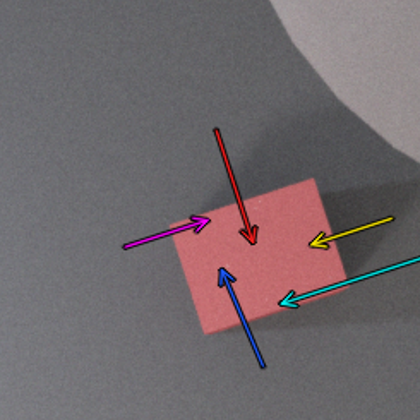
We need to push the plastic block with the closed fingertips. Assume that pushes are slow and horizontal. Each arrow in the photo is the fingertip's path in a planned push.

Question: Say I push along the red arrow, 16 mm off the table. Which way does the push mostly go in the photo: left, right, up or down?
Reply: down

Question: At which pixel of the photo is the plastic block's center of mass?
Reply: (259, 260)

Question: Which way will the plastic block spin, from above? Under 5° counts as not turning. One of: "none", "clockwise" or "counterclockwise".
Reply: none
